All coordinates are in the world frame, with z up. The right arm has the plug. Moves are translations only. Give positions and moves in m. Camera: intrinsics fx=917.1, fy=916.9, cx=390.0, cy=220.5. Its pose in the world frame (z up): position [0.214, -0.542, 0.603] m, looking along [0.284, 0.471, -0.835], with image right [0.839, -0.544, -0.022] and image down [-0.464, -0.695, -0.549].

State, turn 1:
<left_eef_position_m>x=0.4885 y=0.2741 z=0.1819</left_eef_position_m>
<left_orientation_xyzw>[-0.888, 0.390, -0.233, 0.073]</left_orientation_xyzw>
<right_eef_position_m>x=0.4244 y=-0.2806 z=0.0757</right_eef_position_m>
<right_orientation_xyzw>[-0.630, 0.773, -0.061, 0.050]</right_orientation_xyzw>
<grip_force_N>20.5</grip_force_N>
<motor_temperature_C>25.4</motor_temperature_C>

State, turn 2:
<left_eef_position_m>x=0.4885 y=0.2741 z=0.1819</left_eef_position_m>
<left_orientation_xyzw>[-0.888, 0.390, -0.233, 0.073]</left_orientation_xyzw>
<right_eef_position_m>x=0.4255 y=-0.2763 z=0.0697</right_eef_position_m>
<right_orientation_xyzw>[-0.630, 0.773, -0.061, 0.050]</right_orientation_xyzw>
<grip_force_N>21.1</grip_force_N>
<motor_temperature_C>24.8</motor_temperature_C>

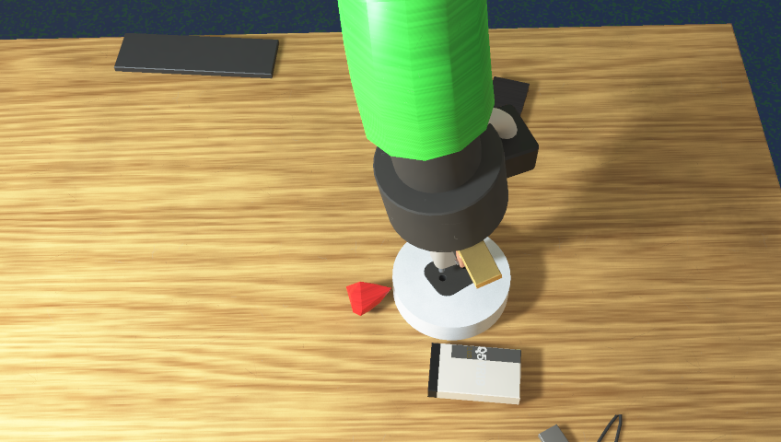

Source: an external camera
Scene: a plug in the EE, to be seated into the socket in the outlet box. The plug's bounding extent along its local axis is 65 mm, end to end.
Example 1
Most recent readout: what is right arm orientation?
[-0.630, 0.773, -0.061, 0.050]

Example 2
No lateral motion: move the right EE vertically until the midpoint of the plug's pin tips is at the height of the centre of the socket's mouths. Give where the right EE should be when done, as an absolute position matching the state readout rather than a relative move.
x=0.4255 y=-0.2763 z=0.0619
